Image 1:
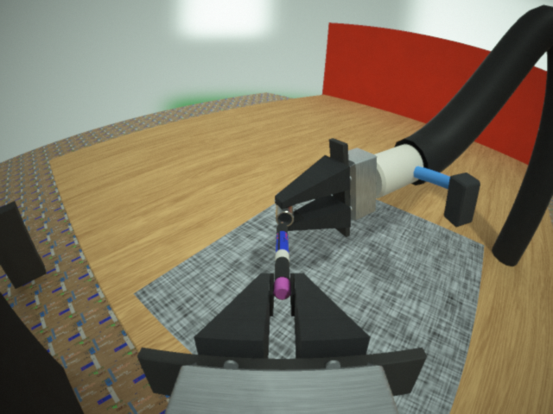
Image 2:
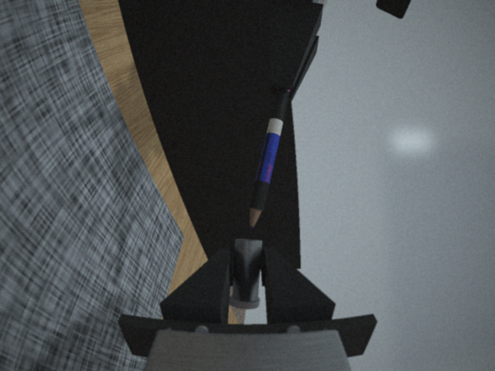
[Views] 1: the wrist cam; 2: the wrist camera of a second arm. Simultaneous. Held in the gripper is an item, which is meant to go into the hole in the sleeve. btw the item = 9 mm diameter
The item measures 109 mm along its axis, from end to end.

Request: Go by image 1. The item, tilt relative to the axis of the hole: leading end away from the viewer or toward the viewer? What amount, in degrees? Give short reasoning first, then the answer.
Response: Leading end at (282, 221)
50 mm back along its center line: (282, 246)
If it were straight, that would be at (282, 256)
The difference has a component of 9.6 px toward the viewer
At about 1.13 px/mm, that's 9.6 / 1.13 = 8.5 mm
Its back end leans asin(8.5 / 50) = 10° that way, so its leading end points away from the viewer
Answer: Away, 10°
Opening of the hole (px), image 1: (284, 219)
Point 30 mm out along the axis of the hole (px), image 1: (285, 238)
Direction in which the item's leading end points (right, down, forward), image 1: [0.02, -0.30, 0.95]
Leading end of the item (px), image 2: (250, 231)
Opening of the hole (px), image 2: (248, 239)
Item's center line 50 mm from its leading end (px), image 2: (268, 155)
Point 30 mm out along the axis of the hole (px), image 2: (252, 191)
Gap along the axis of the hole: 4.8 mm
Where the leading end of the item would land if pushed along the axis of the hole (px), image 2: (249, 239)
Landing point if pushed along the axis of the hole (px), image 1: (282, 219)
